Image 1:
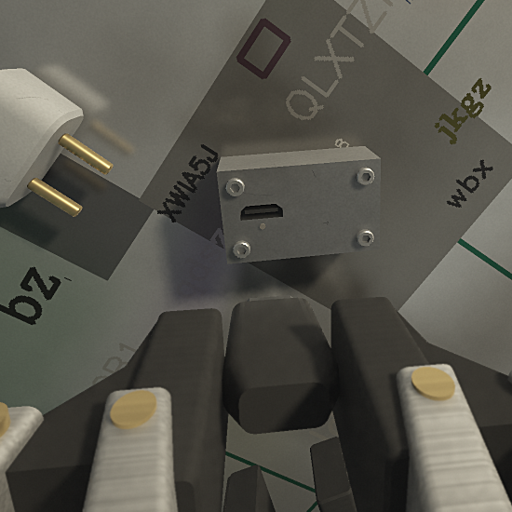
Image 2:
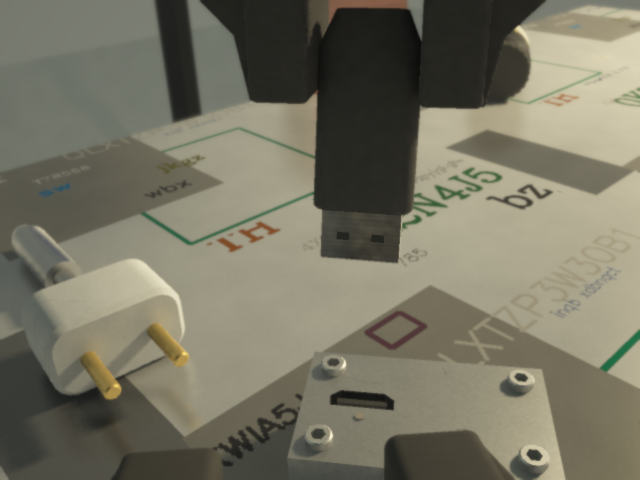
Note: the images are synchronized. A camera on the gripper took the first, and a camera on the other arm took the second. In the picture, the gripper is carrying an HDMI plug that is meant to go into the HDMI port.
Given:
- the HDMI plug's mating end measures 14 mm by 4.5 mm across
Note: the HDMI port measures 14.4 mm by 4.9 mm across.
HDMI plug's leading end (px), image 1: (270, 305)
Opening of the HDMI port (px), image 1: (261, 211)
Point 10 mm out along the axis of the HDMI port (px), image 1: (262, 223)
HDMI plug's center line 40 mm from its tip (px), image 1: (283, 397)
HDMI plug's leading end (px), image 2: (360, 257)
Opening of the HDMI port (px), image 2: (361, 399)
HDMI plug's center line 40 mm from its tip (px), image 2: (372, 26)
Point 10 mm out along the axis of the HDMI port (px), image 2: (362, 365)
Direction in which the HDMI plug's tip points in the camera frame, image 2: [-0.04, 0.97, 0.22]
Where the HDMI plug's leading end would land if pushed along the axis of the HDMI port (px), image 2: (360, 425)
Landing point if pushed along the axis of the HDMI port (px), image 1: (264, 232)
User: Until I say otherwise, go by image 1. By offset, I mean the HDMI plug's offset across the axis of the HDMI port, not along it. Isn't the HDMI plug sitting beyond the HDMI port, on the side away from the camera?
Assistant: Yes
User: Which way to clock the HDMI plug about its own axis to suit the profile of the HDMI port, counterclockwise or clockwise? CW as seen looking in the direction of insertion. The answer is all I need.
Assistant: Counterclockwise
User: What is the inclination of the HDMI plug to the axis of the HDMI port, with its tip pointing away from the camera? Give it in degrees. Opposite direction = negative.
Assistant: 17.0
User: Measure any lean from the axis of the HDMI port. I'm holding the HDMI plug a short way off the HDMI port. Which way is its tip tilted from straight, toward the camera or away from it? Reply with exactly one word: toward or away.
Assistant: away
